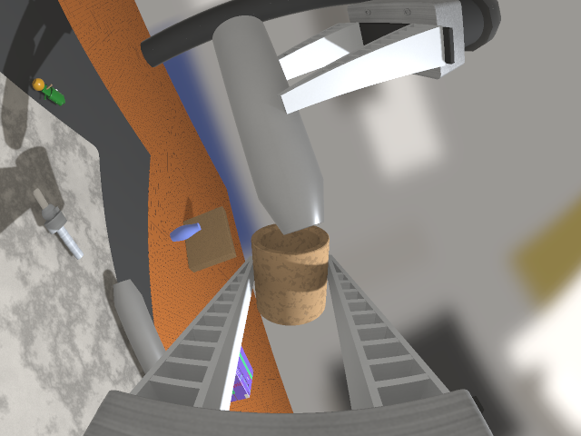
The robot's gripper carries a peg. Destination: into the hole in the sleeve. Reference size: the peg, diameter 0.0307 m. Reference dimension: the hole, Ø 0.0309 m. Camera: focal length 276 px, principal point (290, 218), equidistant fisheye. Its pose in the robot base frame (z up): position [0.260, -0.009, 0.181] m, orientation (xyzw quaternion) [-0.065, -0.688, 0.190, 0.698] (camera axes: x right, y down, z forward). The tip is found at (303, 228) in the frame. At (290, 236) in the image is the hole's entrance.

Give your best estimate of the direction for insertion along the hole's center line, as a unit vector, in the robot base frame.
[-0.51, 0.81, -0.30]
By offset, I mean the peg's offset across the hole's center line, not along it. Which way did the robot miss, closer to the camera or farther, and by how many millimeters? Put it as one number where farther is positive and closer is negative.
-18 mm
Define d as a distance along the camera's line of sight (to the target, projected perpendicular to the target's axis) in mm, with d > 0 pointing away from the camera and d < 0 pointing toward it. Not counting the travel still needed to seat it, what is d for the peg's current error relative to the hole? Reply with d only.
-18
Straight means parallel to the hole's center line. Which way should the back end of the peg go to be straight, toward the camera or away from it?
Toward the camera, by 24.0°.
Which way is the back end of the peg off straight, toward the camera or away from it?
Away from the camera, by 24.0°.
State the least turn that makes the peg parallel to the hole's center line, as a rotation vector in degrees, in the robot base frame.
[-16, 0, 25]
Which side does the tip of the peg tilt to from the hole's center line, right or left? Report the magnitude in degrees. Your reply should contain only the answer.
17.8° right
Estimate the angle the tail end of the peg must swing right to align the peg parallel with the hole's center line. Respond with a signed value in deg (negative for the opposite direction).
+17.8
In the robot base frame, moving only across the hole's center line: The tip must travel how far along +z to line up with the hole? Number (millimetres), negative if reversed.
-3
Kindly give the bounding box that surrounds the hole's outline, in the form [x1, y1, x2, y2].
[260, 225, 319, 249]
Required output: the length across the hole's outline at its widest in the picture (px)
59
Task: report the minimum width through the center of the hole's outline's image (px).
24
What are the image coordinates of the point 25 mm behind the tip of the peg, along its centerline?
(286, 175)
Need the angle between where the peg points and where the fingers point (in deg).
70.6
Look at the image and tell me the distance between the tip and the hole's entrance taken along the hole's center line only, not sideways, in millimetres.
12
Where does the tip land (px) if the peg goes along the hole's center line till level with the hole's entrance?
(303, 251)
